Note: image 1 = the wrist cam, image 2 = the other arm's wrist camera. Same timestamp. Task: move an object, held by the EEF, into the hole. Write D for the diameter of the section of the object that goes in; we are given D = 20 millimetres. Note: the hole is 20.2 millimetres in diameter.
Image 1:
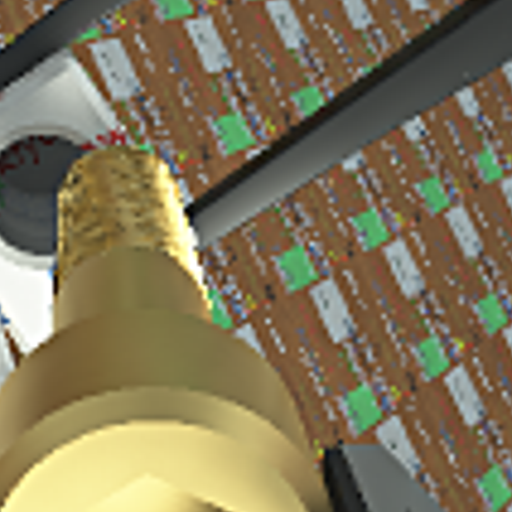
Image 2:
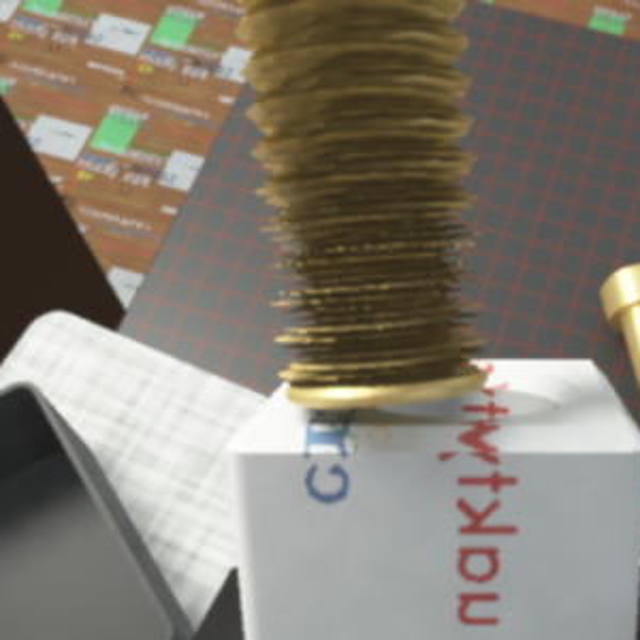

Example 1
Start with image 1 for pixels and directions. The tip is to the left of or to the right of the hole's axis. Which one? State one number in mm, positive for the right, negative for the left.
12.3
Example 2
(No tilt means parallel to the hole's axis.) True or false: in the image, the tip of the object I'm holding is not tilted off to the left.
True
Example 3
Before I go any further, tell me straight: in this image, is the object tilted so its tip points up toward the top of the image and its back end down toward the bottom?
Yes
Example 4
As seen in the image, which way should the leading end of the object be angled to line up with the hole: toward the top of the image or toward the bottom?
bottom
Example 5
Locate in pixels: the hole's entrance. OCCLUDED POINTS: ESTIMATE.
[43, 197]
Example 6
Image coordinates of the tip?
[119, 201]
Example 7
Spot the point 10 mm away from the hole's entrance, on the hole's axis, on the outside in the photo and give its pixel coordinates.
[44, 208]
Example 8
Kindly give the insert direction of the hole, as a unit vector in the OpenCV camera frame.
[-0.04, -0.09, 0.99]
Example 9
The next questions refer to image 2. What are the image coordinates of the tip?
[388, 393]
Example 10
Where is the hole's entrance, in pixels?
[465, 389]
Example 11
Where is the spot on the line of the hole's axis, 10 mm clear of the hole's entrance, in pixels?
[465, 292]
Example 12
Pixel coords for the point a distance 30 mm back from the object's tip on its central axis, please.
[354, 46]
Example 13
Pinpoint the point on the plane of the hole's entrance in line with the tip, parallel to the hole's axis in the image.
[388, 412]
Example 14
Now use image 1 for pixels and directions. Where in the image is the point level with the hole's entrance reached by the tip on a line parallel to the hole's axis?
[119, 199]
